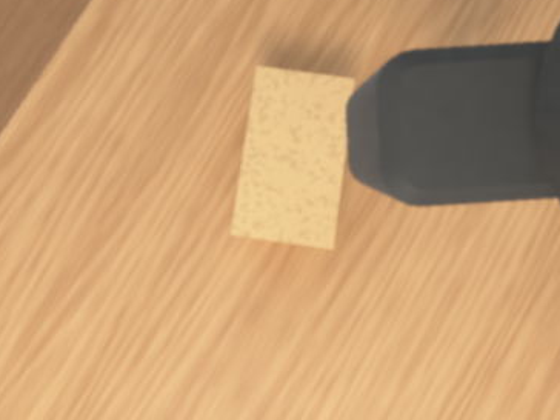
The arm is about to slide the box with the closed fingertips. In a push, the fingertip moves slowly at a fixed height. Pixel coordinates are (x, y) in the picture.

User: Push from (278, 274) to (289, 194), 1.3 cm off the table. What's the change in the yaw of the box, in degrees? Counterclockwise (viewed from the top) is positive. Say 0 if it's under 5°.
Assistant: 0
